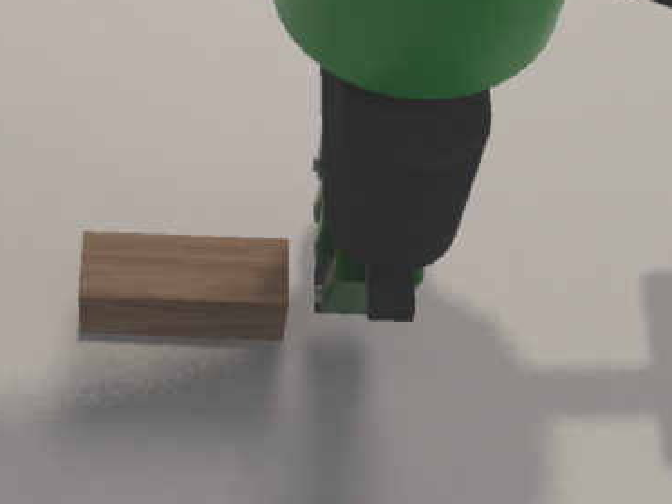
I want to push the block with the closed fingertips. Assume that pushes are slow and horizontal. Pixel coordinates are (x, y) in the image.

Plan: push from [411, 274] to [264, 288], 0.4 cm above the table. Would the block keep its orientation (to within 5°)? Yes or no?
Yes
